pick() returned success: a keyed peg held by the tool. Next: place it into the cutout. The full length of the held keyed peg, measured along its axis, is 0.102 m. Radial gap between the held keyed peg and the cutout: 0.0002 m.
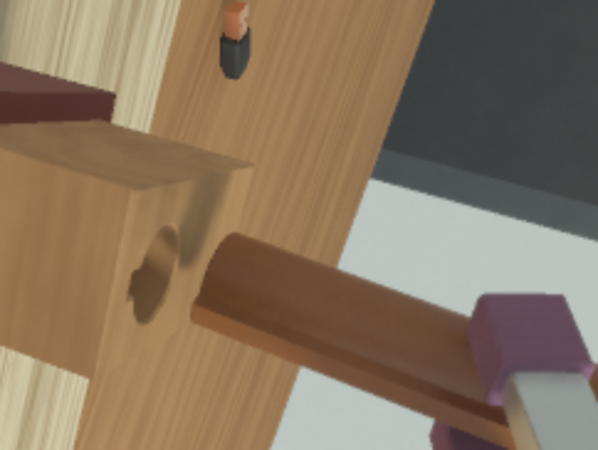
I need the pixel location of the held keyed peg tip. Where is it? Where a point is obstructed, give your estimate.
[217, 275]
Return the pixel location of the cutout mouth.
[157, 274]
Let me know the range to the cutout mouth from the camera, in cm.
17.0 cm
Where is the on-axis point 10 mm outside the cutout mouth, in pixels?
[207, 291]
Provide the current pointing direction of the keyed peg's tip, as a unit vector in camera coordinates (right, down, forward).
[-0.88, -0.38, 0.27]
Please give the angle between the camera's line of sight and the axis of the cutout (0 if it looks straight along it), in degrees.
70
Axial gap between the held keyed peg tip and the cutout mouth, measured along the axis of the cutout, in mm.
7 mm
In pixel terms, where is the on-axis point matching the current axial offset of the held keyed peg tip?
[193, 286]
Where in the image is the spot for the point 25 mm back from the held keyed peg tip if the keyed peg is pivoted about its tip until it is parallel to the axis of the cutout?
[340, 315]
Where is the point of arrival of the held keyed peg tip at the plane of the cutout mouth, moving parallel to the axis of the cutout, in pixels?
[183, 264]
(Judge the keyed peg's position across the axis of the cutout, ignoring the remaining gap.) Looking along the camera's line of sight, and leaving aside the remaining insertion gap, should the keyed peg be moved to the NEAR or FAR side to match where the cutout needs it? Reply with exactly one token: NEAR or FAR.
NEAR
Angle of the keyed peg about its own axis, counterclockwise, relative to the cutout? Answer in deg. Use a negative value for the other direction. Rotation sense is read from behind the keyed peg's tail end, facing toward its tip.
27
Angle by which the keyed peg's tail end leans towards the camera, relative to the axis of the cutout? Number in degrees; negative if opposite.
-1
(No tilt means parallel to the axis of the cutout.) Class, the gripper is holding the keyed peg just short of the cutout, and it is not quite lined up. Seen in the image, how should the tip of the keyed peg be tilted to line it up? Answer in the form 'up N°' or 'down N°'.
down 3°
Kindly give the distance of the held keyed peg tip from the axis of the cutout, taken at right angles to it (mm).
13
